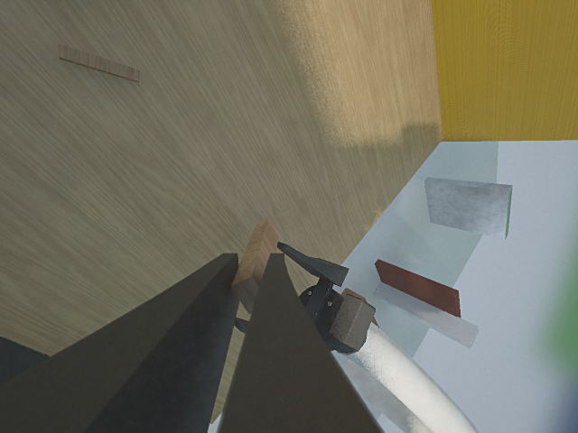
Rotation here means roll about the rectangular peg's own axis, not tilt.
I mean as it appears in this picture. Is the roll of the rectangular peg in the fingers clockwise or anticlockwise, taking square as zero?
anticlockwise
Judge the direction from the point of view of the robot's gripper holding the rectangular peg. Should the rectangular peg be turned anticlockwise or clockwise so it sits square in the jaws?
clockwise
